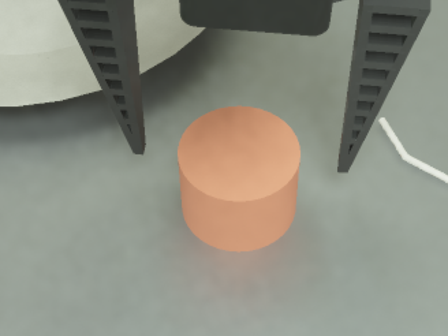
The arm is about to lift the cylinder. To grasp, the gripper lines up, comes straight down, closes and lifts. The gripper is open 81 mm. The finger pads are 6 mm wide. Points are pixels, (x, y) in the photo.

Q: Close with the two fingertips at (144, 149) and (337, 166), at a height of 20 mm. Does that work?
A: Yes.
